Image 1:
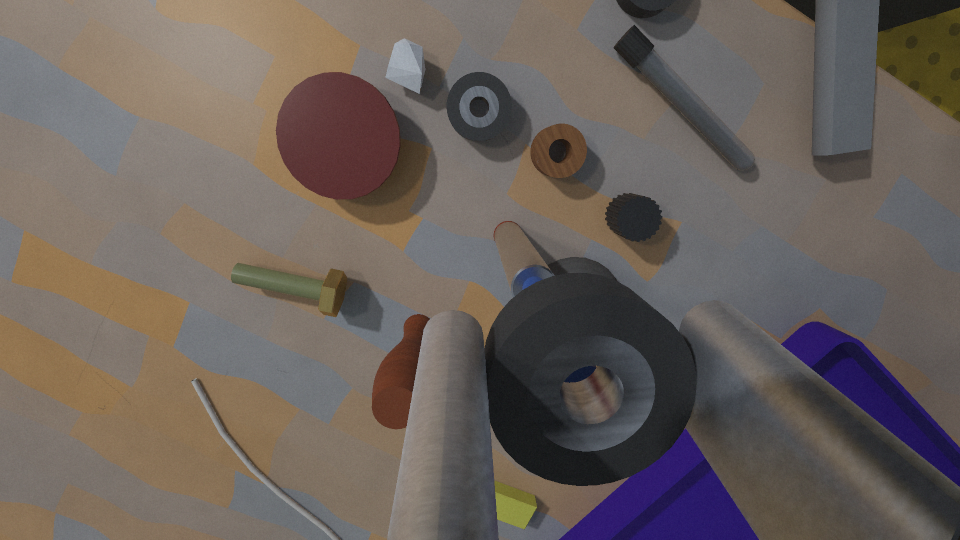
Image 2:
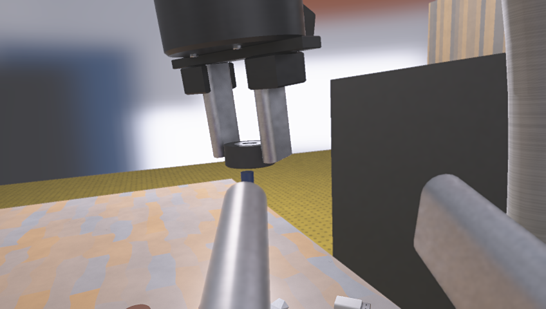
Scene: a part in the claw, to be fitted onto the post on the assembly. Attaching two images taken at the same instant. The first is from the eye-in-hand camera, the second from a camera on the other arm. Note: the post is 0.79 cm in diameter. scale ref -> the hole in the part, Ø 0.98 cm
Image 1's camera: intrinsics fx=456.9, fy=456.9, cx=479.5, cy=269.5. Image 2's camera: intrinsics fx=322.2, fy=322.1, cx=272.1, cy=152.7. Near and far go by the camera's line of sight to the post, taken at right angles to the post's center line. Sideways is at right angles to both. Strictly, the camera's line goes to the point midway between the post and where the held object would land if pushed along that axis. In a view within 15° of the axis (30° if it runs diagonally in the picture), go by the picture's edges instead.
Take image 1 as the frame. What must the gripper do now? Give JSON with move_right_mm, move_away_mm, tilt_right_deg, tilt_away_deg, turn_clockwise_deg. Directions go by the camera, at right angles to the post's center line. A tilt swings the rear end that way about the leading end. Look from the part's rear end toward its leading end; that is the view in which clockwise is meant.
{"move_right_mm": -0.5, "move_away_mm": 7.4, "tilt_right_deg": 0, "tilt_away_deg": 0, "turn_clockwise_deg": 0}
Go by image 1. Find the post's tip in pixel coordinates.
(582, 383)
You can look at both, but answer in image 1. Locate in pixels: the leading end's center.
(572, 357)
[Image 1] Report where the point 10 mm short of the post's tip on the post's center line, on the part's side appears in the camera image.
(596, 411)
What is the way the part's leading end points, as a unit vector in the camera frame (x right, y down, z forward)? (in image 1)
[-0.02, -0.24, 0.97]
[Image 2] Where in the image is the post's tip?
(247, 171)
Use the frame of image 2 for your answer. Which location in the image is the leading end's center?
(250, 164)
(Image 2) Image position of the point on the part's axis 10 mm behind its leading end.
(249, 148)
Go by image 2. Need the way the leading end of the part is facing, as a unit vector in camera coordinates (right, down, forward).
[0.04, 0.99, 0.15]
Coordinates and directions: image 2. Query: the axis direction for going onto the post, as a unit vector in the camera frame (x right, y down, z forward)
[0.04, 0.99, 0.15]
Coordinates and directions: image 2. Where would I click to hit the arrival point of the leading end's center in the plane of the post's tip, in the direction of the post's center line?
(251, 169)
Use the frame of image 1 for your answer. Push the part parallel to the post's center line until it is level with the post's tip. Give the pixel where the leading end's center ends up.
(568, 350)
